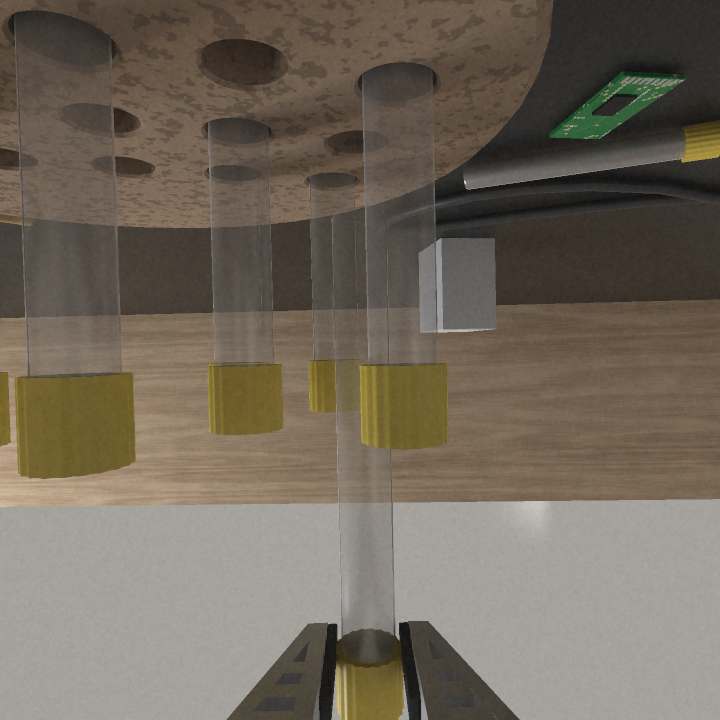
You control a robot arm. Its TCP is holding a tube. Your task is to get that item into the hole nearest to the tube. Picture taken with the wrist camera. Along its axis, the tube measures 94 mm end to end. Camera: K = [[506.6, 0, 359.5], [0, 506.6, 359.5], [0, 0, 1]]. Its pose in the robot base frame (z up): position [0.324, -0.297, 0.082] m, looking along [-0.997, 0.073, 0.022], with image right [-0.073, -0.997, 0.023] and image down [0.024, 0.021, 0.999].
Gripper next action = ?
It's lined up and straight, so slide it straight in.

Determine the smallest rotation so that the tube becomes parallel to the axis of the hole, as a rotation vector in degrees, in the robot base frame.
[0, 0, 0]

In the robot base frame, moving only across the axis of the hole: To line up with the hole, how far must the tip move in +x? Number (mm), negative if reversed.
0

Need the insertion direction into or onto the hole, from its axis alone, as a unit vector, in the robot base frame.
[0.00, 0.00, -1.00]

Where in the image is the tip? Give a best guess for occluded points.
x=358, y=213

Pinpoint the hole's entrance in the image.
x=357, y=144

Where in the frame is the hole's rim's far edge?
x=357, y=156

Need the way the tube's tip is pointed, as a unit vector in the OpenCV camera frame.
[-0.02, -1.00, -0.02]

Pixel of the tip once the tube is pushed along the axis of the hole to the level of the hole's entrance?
x=357, y=144
